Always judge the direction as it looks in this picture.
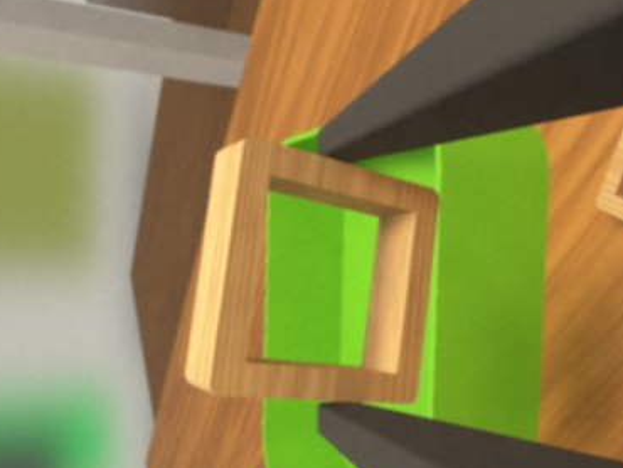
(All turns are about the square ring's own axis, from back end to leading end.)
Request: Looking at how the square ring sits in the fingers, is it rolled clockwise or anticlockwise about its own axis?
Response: Clockwise
